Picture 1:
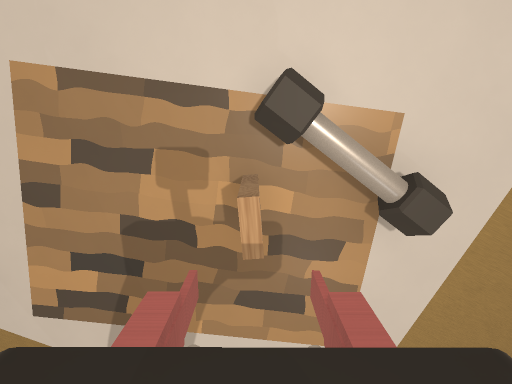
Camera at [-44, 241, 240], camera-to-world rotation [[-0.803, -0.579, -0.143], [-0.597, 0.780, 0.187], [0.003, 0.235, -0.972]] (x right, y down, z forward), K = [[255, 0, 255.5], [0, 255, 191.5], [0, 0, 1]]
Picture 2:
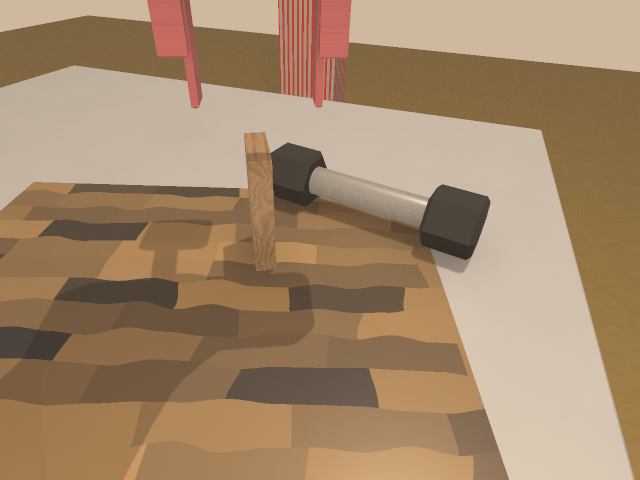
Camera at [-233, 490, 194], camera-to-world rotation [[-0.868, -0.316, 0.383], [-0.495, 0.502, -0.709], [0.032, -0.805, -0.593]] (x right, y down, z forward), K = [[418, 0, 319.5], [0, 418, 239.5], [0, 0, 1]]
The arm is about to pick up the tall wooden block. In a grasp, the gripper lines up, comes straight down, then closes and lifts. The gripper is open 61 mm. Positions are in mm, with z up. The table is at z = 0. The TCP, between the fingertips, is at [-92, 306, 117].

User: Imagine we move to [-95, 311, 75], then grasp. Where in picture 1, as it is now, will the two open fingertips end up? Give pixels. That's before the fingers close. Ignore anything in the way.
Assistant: [211, 255] and [297, 255]

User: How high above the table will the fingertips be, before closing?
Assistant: 75 mm

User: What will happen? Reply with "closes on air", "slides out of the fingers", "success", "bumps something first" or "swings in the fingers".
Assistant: success
